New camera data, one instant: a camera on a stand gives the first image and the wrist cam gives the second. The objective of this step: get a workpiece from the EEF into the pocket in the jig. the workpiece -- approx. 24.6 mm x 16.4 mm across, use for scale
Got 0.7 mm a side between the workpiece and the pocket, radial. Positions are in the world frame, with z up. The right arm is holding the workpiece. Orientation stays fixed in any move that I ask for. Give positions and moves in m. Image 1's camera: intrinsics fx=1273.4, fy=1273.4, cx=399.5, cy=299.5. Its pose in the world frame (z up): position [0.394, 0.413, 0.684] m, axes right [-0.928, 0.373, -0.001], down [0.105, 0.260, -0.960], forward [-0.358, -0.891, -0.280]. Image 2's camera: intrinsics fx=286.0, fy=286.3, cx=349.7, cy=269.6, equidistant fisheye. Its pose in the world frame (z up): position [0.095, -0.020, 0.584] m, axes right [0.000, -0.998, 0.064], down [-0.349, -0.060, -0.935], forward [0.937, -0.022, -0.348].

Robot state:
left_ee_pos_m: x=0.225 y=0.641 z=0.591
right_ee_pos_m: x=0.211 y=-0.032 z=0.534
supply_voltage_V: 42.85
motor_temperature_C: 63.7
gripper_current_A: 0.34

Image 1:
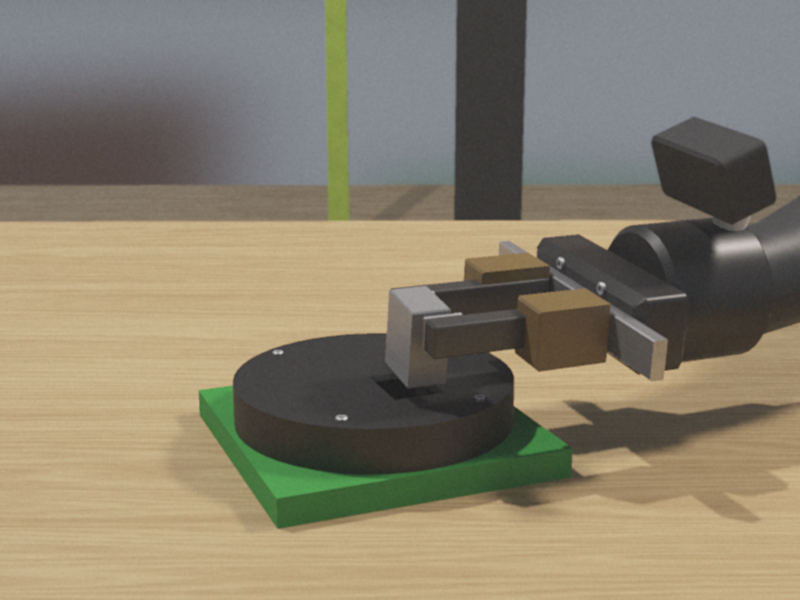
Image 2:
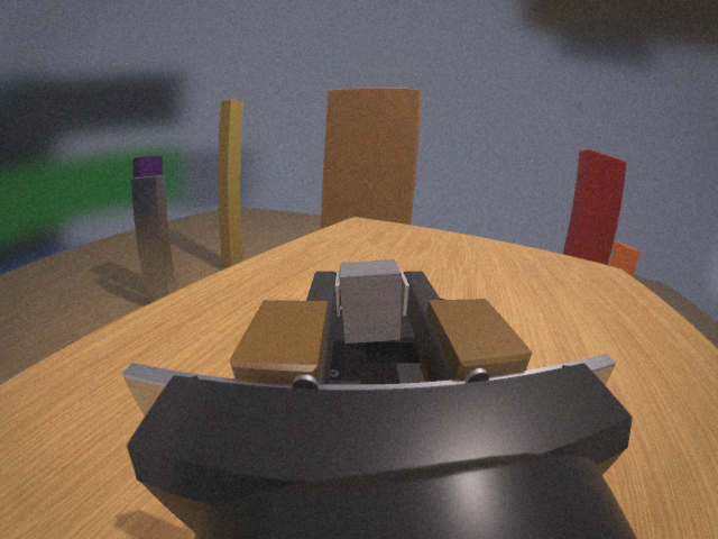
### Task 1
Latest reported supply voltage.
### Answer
42.85 V
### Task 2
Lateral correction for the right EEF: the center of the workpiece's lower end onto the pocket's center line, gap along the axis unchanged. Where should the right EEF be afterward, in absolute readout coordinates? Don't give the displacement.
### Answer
x=0.210 y=-0.043 z=0.534
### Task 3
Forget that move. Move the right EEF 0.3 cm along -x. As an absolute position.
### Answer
x=0.208 y=-0.032 z=0.534
